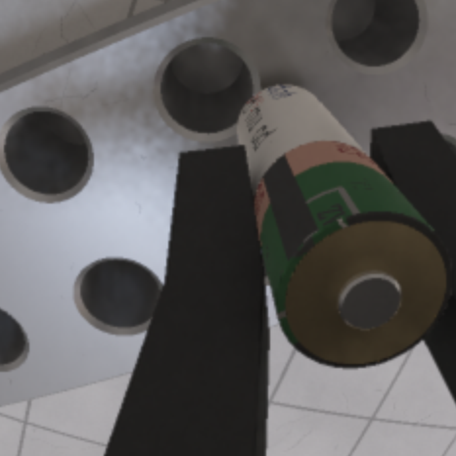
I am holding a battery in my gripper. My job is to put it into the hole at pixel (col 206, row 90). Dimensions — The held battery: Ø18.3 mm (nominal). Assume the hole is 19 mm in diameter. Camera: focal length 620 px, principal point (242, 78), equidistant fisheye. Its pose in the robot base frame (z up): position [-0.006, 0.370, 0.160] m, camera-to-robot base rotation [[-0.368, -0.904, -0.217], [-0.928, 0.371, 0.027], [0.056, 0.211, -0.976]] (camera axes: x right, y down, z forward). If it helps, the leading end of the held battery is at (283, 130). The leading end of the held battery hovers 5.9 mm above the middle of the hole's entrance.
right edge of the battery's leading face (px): (327, 119)
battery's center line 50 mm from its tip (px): (336, 235)
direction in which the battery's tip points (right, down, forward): [-0.07, -0.17, 0.98]
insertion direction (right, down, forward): [-0.06, -0.21, 0.98]
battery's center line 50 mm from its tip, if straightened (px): (331, 250)
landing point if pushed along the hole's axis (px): (279, 121)
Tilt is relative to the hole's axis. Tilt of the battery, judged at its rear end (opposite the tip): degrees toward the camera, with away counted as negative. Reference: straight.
2°
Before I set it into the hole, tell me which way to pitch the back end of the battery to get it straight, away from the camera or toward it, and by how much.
Away from the camera by 2°
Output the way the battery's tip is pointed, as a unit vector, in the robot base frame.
[-0.03, 0.02, -1.00]
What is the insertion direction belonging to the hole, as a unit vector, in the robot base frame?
[0.00, 0.00, -1.00]
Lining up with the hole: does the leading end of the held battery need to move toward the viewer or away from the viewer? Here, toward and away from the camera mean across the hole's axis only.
toward
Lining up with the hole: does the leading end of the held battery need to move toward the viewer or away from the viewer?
toward
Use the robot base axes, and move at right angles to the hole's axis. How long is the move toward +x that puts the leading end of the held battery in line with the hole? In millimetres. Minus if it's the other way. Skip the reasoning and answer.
12
